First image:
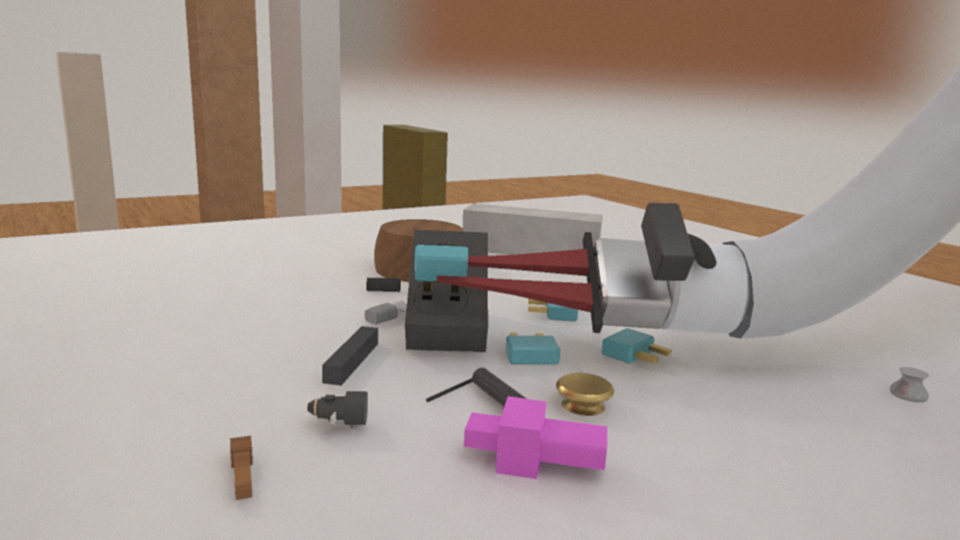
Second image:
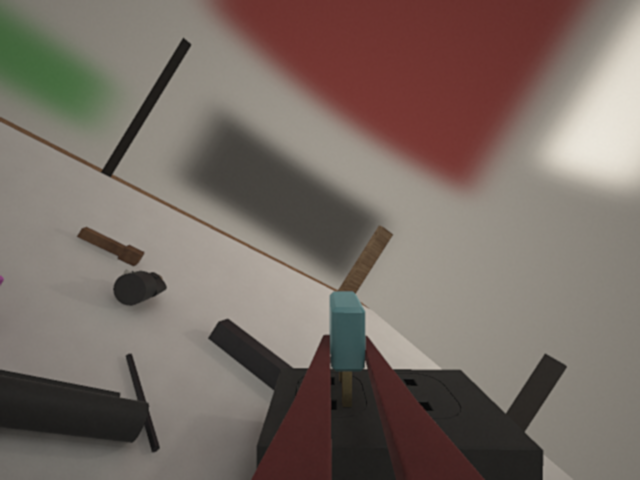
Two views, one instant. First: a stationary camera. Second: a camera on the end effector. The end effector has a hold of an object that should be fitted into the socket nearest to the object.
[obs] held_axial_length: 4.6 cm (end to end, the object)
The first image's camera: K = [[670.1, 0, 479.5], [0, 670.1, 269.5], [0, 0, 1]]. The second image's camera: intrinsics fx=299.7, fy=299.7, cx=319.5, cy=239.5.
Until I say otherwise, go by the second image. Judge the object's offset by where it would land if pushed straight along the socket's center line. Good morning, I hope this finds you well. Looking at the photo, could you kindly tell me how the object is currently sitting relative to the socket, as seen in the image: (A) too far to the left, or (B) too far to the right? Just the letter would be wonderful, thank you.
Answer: B

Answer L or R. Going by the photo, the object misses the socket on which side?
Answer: R

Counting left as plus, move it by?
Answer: 7.2 mm
